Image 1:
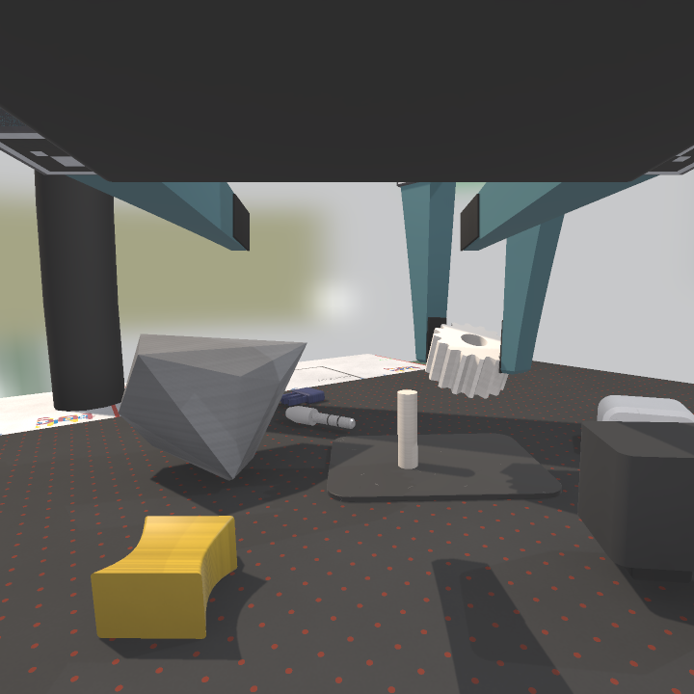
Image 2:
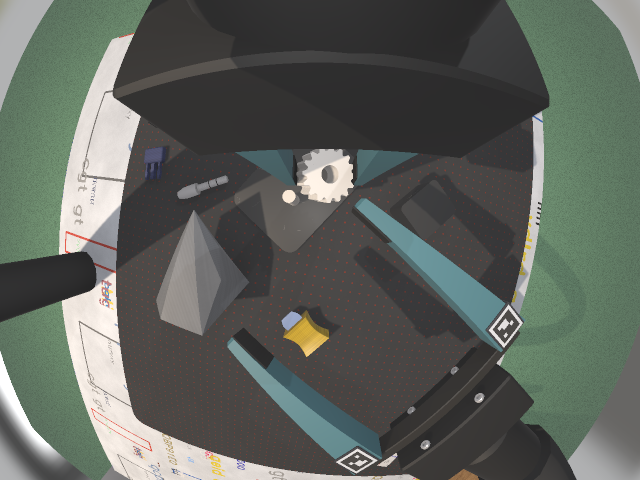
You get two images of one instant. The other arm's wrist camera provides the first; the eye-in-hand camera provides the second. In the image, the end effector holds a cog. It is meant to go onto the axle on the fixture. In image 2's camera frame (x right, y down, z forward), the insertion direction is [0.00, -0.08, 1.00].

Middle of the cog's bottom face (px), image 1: (463, 376)
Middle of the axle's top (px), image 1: (407, 392)
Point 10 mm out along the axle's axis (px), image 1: (407, 370)
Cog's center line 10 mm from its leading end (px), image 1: (469, 356)
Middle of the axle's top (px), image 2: (288, 196)
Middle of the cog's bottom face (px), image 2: (319, 175)
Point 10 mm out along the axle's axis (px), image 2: (287, 194)
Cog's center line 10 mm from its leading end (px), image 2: (325, 174)
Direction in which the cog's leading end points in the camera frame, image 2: [-0.34, -0.20, 0.92]
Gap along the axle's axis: 8.3 mm
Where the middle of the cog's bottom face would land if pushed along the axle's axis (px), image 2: (319, 177)
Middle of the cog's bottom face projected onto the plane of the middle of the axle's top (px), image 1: (463, 394)

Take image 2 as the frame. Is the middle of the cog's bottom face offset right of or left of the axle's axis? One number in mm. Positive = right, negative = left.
21.6

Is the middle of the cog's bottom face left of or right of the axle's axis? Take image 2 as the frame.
Right

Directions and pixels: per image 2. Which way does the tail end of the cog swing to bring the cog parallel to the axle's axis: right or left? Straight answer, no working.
Left

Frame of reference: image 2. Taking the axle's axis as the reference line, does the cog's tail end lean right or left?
Right

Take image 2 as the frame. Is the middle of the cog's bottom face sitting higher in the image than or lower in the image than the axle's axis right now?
Higher

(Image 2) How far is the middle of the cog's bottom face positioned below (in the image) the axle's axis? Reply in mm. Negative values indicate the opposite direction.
-13.1

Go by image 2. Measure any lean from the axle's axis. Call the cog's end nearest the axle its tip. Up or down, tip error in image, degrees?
Up 7.2°

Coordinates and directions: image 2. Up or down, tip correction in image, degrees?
Down 7.2°
